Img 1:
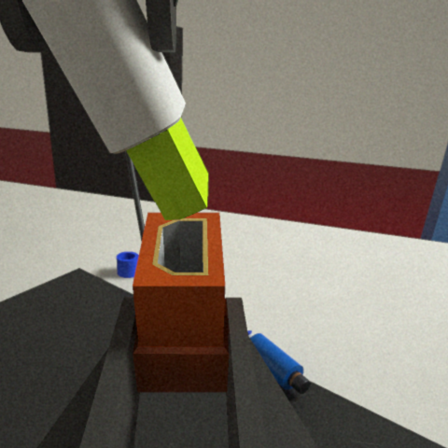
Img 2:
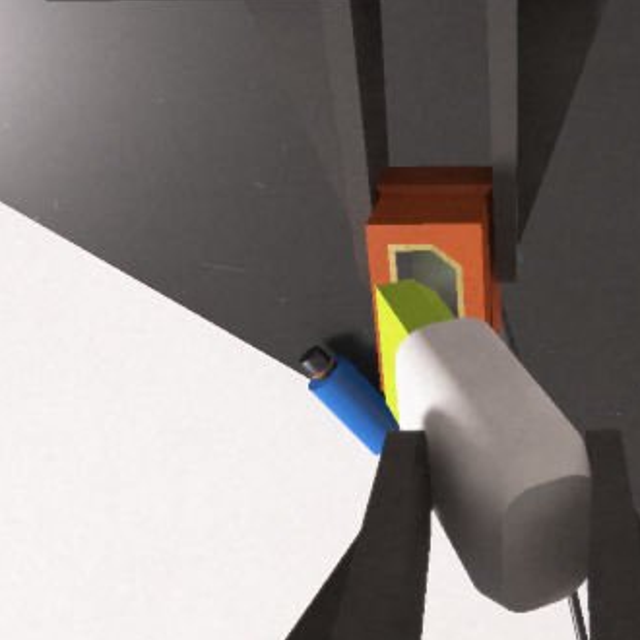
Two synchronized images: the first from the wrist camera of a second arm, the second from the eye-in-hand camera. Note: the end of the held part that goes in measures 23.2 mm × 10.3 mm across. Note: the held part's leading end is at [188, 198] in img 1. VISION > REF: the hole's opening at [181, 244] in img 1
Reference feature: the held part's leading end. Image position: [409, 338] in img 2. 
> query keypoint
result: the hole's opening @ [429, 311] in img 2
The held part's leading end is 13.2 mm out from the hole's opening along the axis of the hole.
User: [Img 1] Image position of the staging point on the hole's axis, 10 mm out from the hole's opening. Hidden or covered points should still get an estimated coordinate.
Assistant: [180, 209]
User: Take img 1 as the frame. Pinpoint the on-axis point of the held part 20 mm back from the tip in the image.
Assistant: [146, 119]
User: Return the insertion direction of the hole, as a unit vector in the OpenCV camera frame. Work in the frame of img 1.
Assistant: [0.00, 0.83, 0.56]
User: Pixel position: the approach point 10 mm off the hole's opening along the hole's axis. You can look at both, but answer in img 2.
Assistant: [422, 334]
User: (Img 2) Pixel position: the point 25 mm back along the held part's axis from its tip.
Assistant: [463, 419]
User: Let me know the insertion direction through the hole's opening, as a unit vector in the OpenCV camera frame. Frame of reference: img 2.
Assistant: [0.01, -0.44, 0.90]
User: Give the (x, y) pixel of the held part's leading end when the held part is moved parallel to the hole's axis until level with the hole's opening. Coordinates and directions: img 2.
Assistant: [418, 308]
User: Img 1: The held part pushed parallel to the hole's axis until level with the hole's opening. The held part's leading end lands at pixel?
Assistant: [189, 245]
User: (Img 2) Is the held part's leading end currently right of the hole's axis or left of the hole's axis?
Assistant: Left
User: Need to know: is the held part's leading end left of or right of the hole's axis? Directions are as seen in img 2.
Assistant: Left
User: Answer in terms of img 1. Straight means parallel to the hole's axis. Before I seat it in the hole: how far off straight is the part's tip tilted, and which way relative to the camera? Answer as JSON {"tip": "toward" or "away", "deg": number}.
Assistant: {"tip": "toward", "deg": 8}
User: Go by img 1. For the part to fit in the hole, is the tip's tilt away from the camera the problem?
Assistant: No
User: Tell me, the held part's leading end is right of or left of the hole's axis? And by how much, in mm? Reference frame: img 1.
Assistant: 1.9 mm right
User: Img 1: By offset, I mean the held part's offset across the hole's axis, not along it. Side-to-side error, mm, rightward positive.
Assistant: 1.9 mm
